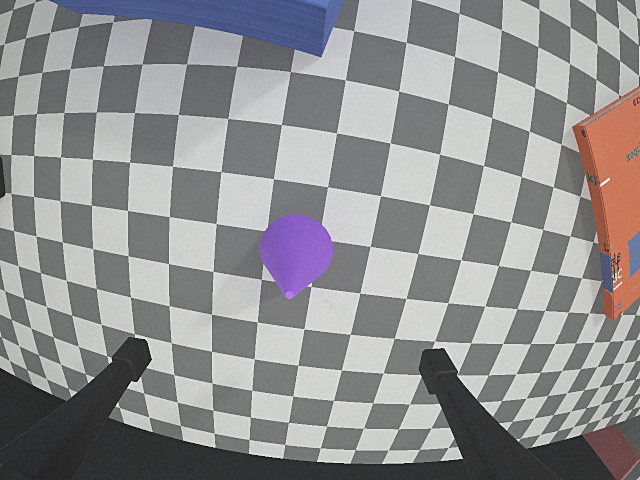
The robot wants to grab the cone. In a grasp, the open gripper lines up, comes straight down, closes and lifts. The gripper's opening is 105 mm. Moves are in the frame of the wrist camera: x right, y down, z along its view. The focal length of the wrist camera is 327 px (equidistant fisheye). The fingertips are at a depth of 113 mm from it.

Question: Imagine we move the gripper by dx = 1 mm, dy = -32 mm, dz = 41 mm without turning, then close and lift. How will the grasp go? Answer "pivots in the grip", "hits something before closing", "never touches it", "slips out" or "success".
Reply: success
